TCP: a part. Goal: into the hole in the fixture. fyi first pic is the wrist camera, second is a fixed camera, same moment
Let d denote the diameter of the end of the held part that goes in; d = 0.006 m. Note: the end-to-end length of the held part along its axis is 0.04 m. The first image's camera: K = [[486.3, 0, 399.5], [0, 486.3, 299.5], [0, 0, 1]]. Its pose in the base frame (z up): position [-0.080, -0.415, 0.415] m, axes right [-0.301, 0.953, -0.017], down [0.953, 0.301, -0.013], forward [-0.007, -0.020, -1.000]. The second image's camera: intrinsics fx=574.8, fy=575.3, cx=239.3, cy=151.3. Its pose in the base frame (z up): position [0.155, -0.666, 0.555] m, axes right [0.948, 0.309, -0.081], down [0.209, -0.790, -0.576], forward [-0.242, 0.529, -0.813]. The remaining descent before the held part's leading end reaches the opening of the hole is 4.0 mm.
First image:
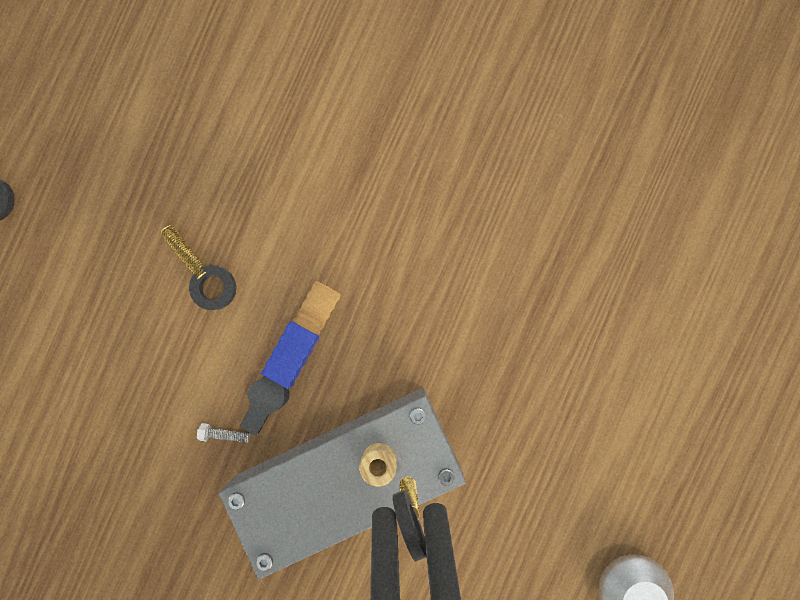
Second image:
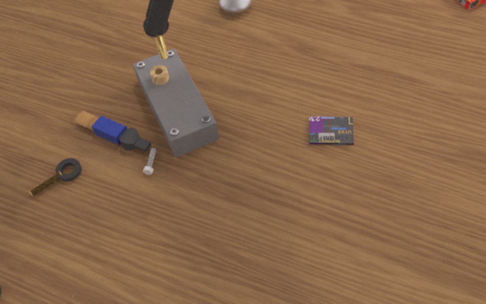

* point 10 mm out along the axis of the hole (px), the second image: (155, 61)
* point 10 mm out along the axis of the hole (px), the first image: (375, 478)
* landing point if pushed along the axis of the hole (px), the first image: (407, 480)
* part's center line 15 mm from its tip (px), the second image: (160, 42)
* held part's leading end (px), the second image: (164, 56)
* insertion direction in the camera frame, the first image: [0.02, 0.01, 1.00]
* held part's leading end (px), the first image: (407, 484)

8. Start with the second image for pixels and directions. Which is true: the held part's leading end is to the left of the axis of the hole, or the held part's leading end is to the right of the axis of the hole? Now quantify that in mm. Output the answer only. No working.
7.0 mm right

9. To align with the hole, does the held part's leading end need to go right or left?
left
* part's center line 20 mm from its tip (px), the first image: (409, 508)

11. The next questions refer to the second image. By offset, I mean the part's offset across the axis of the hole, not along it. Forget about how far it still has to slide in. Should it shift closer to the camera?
Yes

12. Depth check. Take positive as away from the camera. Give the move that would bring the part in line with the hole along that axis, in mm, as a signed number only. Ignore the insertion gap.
-9.0
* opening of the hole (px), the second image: (158, 71)
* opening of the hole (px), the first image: (377, 468)
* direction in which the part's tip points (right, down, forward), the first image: [-0.01, 0.01, 1.00]
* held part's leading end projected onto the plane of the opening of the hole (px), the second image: (165, 60)
